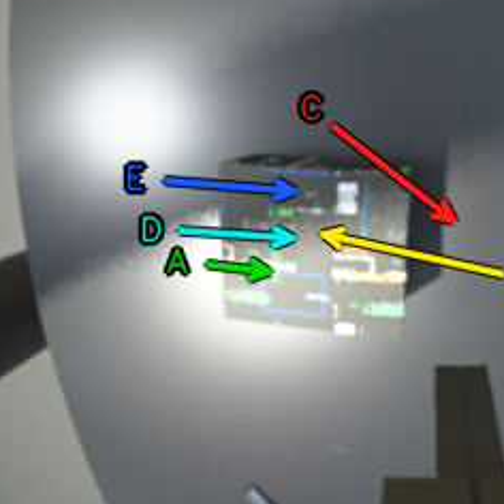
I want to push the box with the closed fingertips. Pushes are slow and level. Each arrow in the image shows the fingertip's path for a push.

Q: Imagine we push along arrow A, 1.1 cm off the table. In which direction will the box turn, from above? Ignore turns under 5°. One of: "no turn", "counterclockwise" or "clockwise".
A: counterclockwise
